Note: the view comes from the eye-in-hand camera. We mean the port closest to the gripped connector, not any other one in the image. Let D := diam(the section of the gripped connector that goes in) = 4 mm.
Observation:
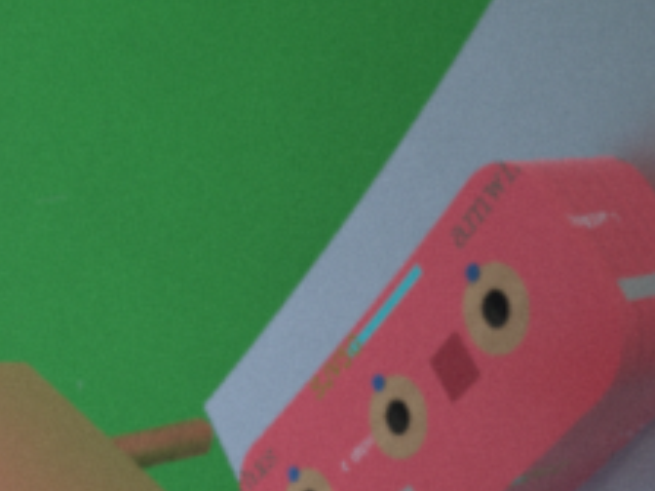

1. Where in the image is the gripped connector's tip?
(205, 434)

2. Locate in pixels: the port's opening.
(397, 417)

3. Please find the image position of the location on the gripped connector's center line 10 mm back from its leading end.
(132, 451)

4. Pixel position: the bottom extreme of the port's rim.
(400, 435)

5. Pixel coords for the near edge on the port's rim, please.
(410, 414)

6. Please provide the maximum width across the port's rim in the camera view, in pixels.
37

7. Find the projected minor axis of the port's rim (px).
25

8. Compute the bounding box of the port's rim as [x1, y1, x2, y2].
[385, 398, 410, 435]

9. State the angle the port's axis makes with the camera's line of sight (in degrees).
42.7

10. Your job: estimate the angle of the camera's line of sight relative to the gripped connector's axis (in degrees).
53.8

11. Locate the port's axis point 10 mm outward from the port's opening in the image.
(342, 428)

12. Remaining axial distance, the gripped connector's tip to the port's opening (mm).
29 mm

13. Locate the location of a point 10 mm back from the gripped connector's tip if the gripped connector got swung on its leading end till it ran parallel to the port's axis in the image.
(133, 446)

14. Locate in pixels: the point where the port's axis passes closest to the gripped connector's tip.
(223, 452)

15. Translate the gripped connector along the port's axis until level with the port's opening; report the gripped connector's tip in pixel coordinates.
(380, 402)

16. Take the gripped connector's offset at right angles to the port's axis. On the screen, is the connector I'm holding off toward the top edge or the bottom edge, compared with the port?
top

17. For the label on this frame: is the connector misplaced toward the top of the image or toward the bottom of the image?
Top

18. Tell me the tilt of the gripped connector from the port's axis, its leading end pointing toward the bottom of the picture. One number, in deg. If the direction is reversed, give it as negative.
-2.7

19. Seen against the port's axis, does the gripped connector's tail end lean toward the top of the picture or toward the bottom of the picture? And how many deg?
2.7° down

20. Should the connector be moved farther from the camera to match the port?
No

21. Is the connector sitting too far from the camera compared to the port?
Yes
